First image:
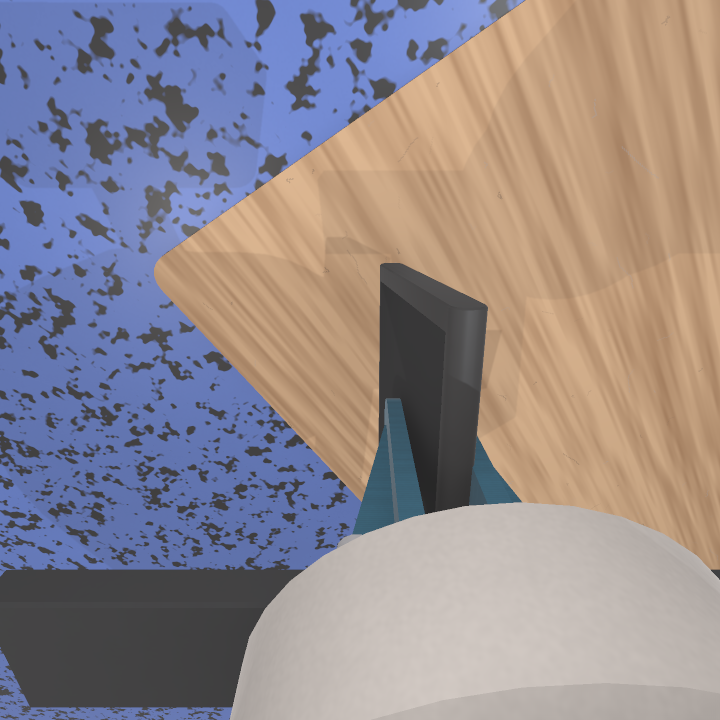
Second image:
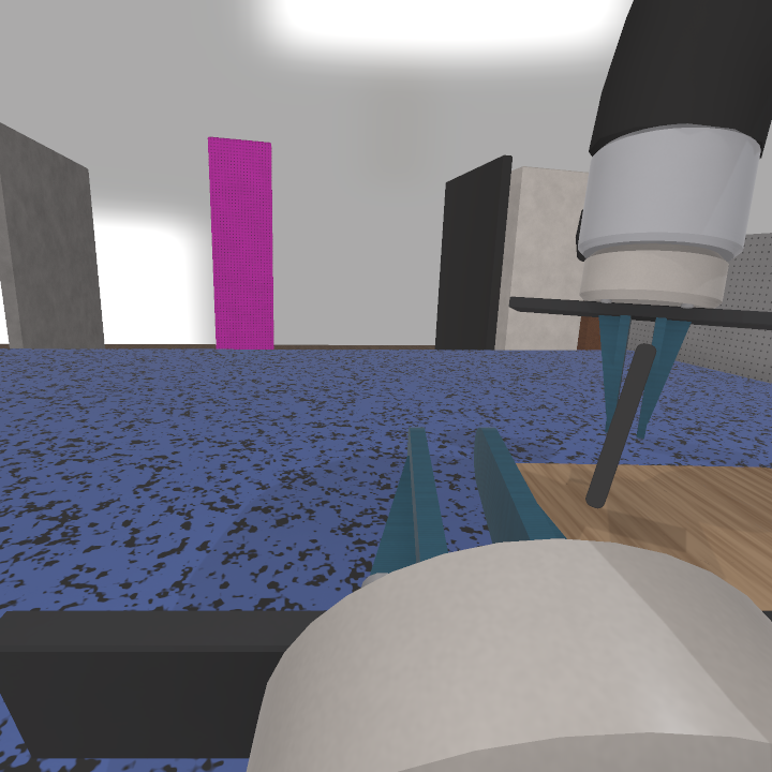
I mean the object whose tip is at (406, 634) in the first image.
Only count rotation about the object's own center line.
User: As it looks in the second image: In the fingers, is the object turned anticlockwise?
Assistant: no
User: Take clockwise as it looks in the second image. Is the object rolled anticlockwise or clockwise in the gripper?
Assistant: clockwise
